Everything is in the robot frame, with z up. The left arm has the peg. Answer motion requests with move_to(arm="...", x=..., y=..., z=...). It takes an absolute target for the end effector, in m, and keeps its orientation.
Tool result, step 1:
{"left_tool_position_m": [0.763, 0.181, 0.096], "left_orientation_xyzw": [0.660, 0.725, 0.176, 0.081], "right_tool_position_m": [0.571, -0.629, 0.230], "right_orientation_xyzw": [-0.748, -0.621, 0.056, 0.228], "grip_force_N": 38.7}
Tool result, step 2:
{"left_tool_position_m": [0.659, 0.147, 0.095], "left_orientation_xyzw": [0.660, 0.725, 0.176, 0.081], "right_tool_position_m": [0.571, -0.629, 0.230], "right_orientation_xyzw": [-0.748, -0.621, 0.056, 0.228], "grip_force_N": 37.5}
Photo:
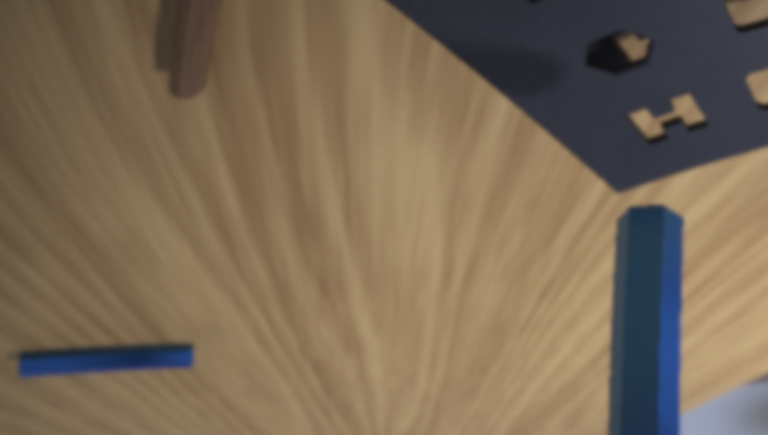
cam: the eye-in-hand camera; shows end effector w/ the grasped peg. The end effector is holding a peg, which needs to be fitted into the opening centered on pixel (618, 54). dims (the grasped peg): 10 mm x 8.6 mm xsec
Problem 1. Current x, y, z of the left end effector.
[0.659, 0.147, 0.095]

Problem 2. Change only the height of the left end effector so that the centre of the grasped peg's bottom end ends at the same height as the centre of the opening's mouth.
move_to(arm="left", x=0.659, y=0.147, z=0.072)
